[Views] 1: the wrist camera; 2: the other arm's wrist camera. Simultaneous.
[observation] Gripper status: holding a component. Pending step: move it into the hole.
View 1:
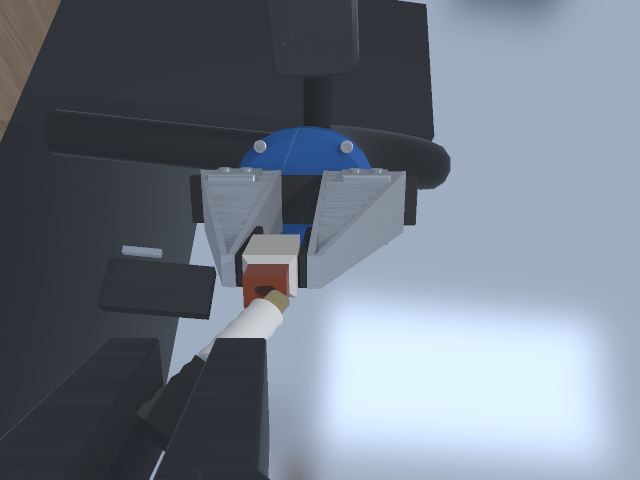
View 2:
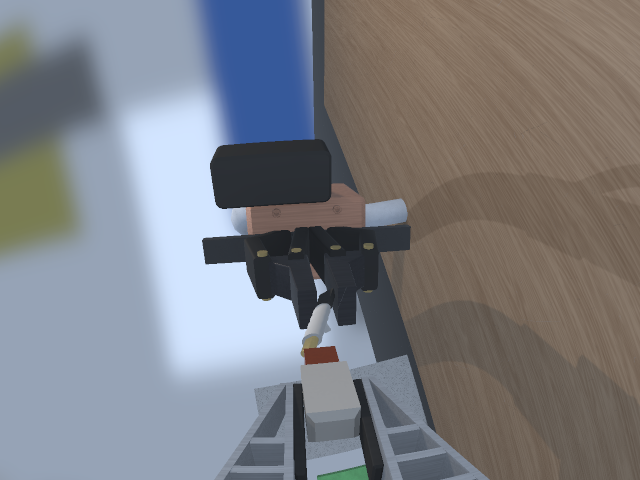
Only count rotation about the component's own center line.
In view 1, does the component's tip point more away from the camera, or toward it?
away

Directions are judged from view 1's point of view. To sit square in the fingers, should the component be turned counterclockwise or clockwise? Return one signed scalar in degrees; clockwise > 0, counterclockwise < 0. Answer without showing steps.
-31

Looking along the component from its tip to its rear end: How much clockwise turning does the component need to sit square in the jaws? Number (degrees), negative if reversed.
31

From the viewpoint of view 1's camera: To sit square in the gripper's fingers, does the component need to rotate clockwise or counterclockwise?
counterclockwise
